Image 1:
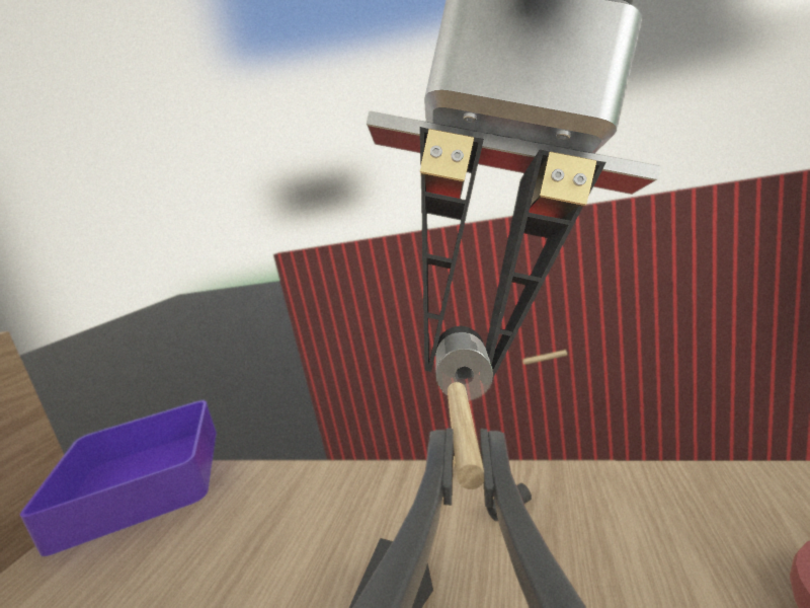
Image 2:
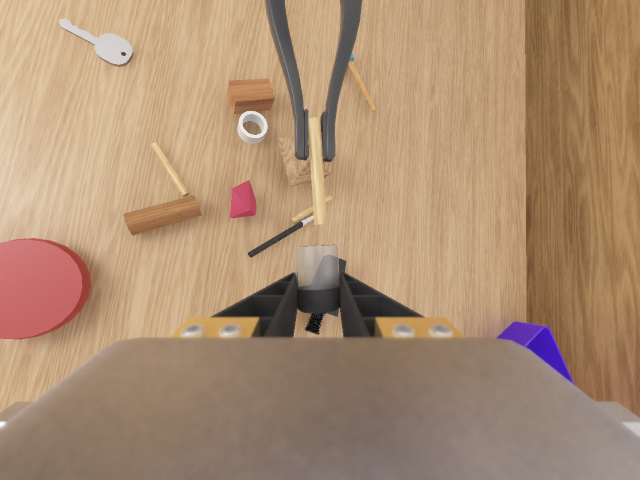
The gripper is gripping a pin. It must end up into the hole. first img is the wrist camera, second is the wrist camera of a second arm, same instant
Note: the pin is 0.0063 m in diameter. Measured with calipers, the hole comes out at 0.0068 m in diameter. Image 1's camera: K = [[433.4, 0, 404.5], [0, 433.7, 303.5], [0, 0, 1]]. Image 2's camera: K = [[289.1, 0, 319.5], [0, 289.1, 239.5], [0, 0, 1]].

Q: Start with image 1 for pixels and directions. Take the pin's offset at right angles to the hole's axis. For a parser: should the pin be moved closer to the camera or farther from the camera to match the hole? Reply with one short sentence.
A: It should be moved closer to the camera.
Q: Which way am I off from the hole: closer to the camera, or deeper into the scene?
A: Deeper into the scene.
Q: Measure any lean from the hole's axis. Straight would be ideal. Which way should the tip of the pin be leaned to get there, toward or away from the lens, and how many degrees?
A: Toward the lens, 2°
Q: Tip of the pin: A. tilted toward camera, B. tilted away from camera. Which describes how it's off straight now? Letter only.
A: B
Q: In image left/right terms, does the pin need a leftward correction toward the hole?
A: No
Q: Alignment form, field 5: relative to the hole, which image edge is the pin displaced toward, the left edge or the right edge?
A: Left edge
